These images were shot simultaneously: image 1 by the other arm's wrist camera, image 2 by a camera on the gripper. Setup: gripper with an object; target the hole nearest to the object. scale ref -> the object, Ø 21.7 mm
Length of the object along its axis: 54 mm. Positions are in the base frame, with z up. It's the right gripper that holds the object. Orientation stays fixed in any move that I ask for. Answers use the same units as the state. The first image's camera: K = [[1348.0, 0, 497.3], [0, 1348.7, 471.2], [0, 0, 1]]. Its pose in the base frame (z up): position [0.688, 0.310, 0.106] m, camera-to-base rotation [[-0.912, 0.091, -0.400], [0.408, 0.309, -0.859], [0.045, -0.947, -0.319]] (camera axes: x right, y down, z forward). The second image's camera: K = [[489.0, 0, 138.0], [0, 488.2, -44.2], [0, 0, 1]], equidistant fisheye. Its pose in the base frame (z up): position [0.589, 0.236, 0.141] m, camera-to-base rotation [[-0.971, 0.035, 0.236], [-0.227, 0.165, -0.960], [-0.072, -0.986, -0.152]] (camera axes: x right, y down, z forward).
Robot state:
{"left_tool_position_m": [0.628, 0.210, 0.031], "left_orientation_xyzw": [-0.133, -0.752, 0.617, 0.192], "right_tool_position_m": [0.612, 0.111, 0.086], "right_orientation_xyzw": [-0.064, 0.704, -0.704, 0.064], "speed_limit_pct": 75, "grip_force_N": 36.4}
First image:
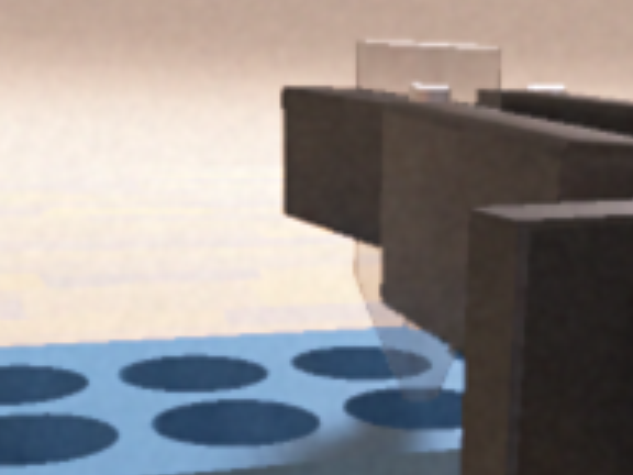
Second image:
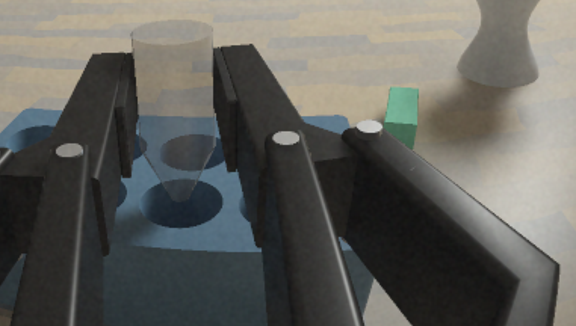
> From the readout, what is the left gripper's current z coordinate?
0.031
